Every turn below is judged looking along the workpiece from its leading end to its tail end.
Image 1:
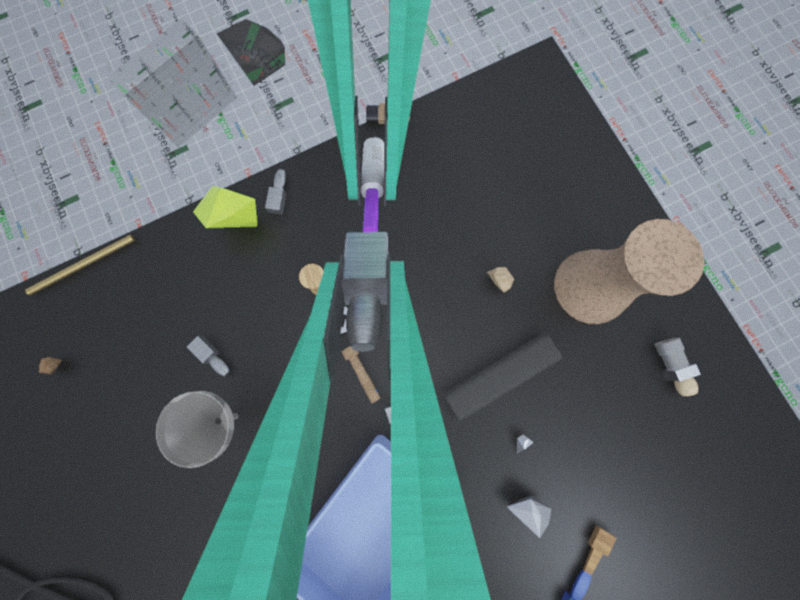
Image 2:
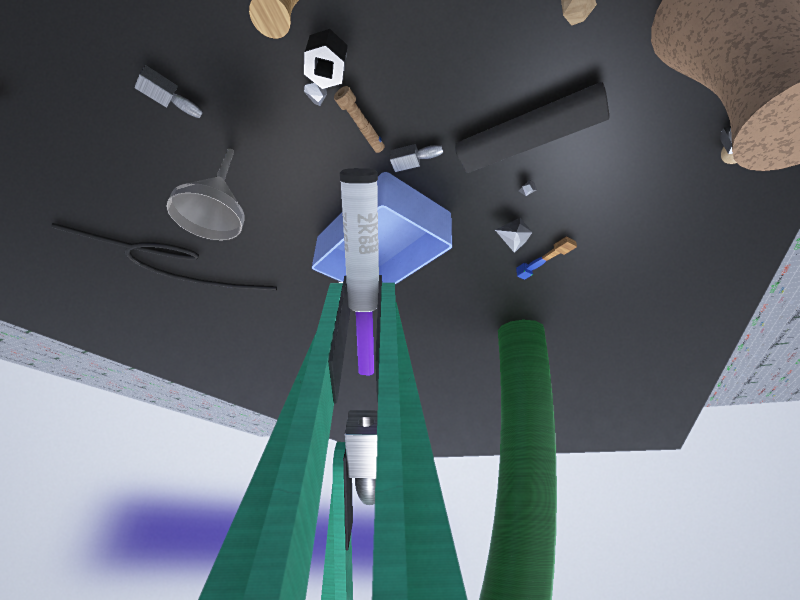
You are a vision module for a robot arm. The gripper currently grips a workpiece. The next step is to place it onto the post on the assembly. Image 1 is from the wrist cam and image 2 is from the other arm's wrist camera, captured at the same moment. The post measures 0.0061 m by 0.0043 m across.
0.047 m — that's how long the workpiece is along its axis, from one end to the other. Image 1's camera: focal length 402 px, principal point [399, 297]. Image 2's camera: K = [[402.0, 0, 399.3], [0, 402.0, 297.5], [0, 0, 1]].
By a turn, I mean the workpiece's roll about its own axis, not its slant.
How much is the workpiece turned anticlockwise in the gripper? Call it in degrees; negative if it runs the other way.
0
